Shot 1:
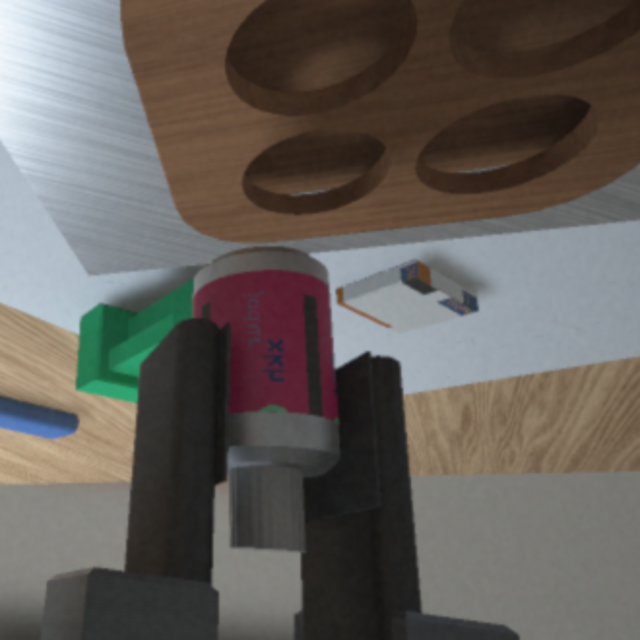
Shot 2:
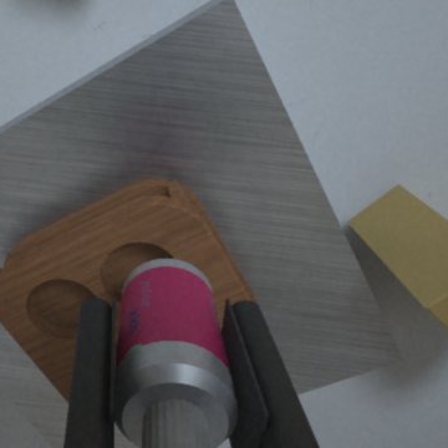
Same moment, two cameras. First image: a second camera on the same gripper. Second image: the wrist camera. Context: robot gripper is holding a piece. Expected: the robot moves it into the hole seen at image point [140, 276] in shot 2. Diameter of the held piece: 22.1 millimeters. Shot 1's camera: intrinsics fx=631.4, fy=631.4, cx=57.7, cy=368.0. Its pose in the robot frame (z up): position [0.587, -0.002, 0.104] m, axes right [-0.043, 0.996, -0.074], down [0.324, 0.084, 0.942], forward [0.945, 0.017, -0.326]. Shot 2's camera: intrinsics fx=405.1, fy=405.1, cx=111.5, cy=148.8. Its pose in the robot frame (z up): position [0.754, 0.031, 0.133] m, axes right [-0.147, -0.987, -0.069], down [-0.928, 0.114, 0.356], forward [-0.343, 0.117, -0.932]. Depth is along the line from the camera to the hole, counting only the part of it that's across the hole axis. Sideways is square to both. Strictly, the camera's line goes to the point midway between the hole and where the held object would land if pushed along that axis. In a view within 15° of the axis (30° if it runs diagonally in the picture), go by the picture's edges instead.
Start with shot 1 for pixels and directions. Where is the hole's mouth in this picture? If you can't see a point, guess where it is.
x=313, y=176
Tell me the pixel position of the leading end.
x=258, y=270
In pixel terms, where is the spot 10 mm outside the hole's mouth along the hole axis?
x=316, y=227
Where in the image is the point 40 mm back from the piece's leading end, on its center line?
x=265, y=506
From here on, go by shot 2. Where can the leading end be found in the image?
x=166, y=291
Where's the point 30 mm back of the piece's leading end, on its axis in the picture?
x=173, y=399
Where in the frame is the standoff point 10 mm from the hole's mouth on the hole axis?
x=140, y=300
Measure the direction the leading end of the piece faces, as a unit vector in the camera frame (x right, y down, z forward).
[0.09, -0.32, 0.94]
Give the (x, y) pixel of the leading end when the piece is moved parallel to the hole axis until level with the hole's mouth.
x=163, y=255
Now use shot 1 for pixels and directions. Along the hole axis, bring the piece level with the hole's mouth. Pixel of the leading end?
x=256, y=195
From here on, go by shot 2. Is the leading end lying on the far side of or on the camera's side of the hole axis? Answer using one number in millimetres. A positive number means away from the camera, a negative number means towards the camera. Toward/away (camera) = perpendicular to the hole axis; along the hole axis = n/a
-7
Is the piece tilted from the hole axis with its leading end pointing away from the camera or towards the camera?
Away
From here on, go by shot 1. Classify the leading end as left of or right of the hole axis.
Left
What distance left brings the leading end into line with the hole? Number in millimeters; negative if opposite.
-10
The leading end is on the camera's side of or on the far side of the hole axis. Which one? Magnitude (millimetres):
Far side, 3 mm
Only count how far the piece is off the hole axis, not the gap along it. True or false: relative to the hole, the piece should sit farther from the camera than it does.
False
